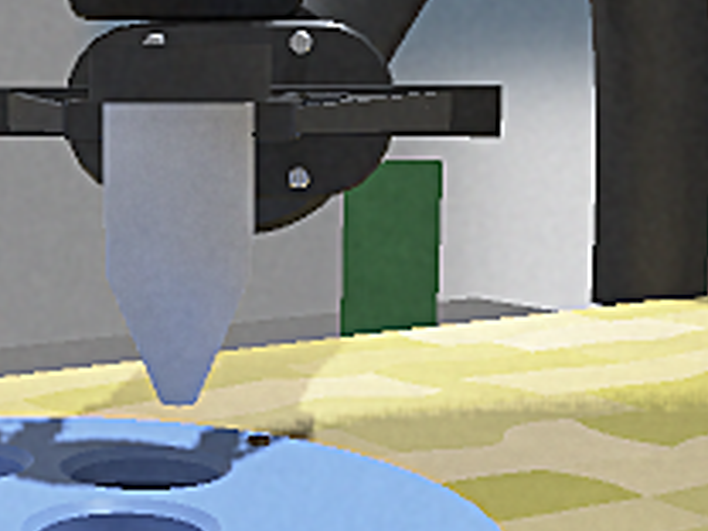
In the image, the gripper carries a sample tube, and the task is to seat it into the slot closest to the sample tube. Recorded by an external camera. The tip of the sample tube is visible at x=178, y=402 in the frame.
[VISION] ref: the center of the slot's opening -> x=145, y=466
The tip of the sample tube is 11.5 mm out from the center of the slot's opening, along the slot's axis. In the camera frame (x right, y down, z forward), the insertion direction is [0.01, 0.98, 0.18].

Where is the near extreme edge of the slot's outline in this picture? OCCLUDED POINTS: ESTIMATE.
x=144, y=487
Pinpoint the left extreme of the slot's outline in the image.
x=70, y=466
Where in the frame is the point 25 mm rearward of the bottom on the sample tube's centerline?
x=178, y=267
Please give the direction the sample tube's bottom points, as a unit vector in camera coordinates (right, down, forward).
[0.01, 0.98, 0.18]
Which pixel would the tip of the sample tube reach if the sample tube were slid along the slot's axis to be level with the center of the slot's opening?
x=177, y=462
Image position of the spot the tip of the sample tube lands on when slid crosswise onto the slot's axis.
x=145, y=405
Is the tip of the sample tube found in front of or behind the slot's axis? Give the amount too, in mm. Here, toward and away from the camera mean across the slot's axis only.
Can't tell exactly from this view: probably between 1 mm in front and 9 mm behind. I'd look again from closer, or from another side.
